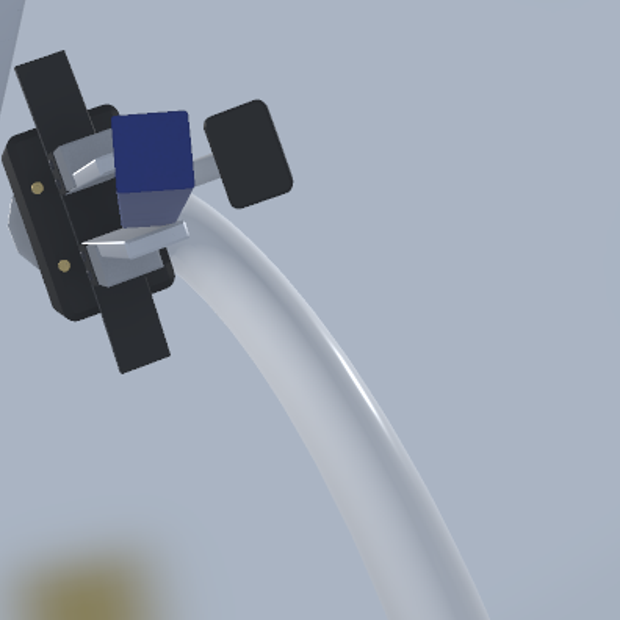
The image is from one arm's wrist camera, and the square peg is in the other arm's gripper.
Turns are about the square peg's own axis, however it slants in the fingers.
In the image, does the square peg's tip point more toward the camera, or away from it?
toward
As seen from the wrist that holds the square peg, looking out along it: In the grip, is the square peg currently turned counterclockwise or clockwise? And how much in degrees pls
counterclockwise, 16°
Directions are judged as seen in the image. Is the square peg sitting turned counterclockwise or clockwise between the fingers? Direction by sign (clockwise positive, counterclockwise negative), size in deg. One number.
16
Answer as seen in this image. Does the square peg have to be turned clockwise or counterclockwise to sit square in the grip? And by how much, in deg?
counterclockwise, 16°
